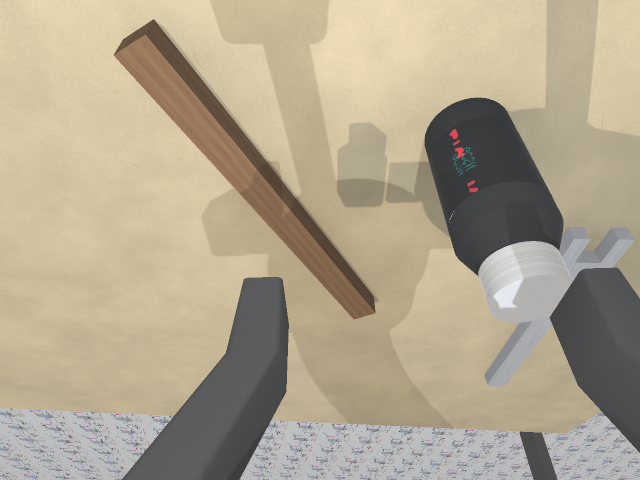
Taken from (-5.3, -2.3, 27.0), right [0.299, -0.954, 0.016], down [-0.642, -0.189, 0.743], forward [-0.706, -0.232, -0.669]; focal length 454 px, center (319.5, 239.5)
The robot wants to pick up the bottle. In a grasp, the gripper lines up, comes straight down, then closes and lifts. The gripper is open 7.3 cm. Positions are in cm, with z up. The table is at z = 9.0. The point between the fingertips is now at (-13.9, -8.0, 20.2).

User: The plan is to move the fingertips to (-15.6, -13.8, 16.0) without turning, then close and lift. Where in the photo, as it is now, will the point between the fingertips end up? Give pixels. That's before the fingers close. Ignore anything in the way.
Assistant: (521, 256)

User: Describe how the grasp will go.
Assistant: It's held firmly, and lifts cleanly.

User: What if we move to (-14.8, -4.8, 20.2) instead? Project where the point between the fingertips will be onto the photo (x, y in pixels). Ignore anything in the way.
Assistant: (298, 297)
